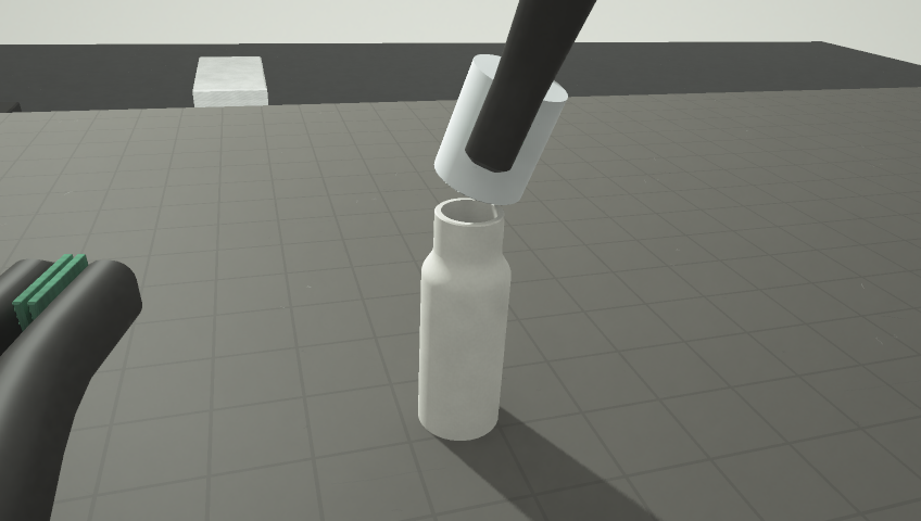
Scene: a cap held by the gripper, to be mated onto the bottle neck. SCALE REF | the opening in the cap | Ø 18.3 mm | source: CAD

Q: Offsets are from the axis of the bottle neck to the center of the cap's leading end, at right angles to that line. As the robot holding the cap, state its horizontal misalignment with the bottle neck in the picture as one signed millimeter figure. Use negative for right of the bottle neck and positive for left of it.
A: -1.5 mm
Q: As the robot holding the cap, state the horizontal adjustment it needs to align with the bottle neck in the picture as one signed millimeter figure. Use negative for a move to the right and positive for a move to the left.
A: +1.5 mm
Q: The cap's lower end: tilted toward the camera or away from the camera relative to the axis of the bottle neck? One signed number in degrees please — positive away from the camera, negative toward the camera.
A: 5
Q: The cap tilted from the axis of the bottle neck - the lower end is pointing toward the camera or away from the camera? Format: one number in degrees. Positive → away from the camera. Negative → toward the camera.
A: 5
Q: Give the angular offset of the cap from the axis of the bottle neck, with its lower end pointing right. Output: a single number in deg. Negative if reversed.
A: -18
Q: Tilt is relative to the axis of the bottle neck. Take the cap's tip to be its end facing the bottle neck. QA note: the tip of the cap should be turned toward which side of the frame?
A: Right
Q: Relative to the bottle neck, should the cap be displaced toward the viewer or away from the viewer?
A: Toward the viewer
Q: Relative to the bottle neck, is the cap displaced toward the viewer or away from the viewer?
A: Away from the viewer
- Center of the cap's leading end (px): (477, 179)
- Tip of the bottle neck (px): (469, 210)
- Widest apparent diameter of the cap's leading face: 93 px
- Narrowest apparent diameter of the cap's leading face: 39 px
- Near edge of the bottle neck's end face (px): (468, 225)
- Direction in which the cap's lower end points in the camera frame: [-0.34, 0.78, 0.52]
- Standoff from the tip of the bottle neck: 6.8 mm
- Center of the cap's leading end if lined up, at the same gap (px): (471, 184)
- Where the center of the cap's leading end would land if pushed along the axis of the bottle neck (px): (476, 205)
